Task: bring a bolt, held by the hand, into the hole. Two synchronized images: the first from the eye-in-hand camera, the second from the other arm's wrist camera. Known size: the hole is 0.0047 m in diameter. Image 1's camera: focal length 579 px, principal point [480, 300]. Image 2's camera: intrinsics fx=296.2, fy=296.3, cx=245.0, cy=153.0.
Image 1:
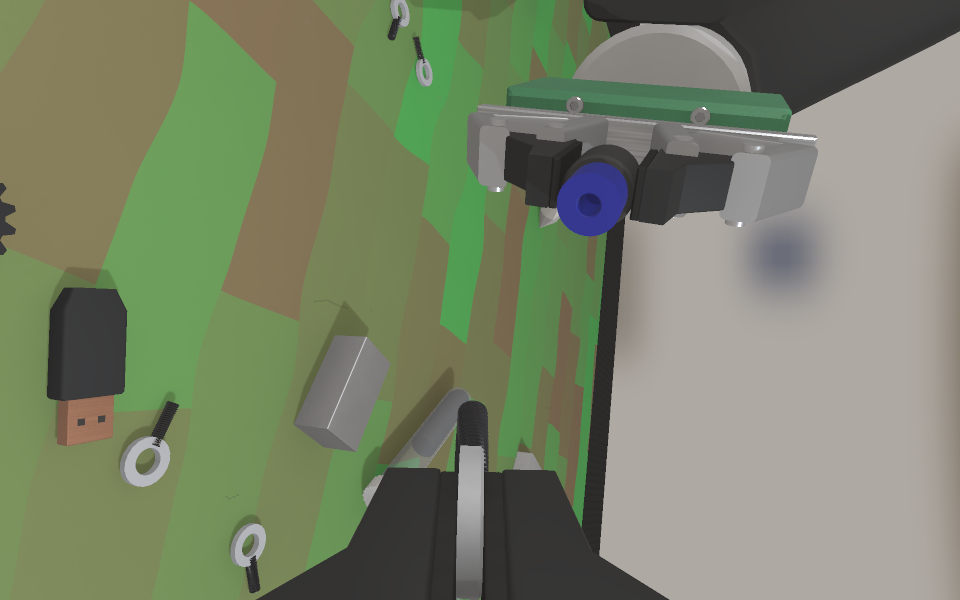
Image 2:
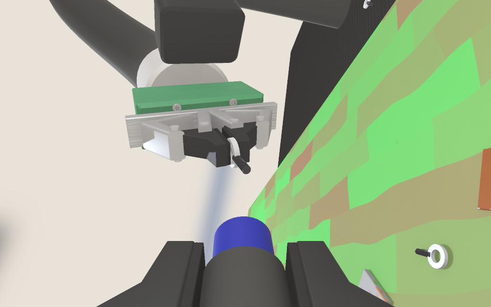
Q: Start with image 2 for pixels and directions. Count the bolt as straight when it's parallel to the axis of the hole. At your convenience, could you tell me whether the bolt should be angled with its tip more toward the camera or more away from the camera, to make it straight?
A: Toward

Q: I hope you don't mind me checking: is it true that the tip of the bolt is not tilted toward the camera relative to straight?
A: Yes

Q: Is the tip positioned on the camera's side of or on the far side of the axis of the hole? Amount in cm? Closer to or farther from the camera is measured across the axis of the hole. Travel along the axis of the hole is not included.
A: 1.28 cm to the far side

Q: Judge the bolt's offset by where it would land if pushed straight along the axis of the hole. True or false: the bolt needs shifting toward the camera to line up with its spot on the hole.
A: True

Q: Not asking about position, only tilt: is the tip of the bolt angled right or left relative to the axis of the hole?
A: right

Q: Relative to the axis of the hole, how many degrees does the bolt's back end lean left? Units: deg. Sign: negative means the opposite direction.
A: 20

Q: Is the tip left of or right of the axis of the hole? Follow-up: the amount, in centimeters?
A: 0.26 cm right
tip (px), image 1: [472, 412]
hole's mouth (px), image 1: [588, 205]
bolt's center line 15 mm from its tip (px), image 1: [470, 496]
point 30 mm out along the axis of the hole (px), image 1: [554, 255]
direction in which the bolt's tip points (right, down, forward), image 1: [0.00, -0.43, 0.90]
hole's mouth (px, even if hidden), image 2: [242, 239]
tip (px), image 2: [246, 170]
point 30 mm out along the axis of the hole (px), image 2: [240, 175]
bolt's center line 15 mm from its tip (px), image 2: [234, 155]
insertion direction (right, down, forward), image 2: [0.04, 0.42, -0.91]
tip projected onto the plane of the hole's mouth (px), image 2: [256, 279]
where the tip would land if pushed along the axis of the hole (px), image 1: [566, 260]

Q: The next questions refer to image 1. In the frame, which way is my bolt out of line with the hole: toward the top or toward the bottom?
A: bottom

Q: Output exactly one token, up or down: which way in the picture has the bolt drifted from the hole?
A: down
